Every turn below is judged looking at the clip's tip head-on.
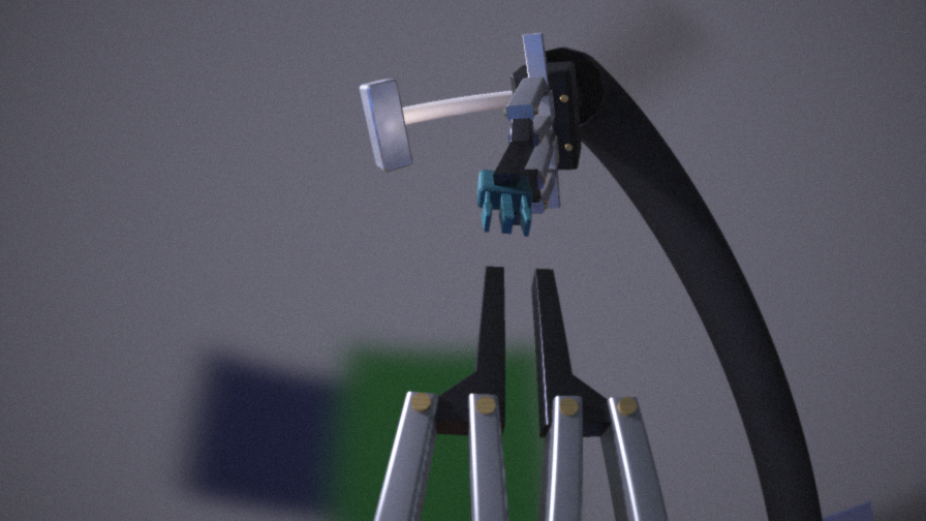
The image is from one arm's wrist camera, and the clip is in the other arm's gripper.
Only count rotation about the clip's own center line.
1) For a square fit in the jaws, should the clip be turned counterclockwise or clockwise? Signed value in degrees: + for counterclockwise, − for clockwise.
15.4

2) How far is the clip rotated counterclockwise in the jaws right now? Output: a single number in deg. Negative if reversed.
-15.4

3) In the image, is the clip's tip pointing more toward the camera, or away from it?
Toward
